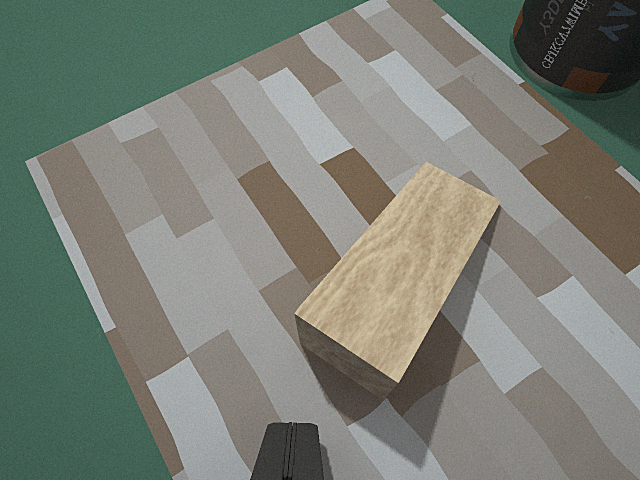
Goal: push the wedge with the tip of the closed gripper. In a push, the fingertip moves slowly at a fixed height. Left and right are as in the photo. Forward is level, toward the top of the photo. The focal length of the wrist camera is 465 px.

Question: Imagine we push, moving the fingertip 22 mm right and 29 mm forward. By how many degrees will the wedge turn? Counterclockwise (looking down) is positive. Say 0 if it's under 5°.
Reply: 0
